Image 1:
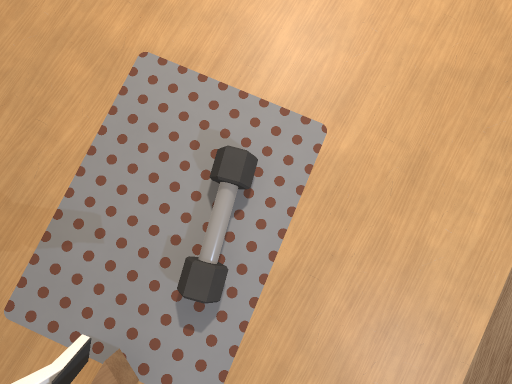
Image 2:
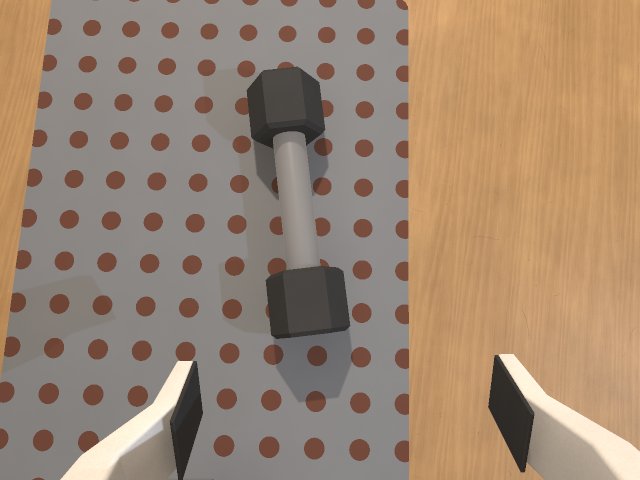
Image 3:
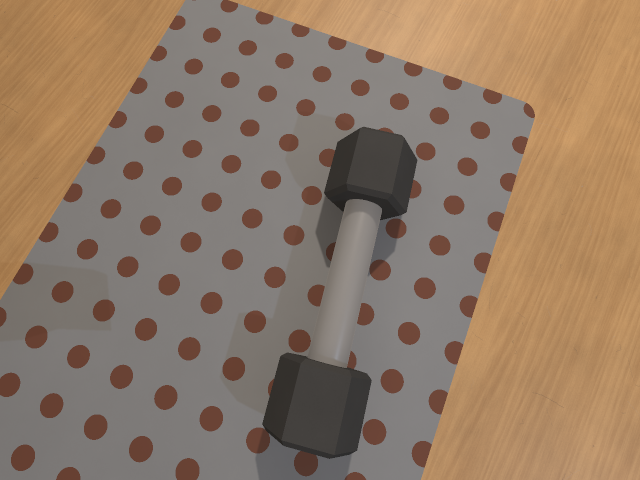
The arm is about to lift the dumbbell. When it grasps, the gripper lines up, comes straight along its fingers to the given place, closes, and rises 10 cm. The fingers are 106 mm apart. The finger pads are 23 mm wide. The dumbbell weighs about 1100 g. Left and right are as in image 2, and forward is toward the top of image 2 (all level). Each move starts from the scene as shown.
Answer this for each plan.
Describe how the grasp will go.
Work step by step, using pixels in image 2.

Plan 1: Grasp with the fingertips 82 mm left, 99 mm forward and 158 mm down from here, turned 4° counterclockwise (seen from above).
Open fingertips: [142, 220] and [291, 207]
Their height above the table: 29 mm
Way in: a finger hits the dumbbell at [298, 228].
Answer: A finger hits the dumbbell on the way in.

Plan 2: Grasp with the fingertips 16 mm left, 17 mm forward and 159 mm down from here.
Open fingertips: [231, 334] and [386, 330]
Their height above the table: 28 mm
Way in: clear.
The fingers overlap it by 17 mm from their tips.
They meet a corner or a slope.
That's too steep for friction to hold.
Answer: It slips out of the fingers as they lift.
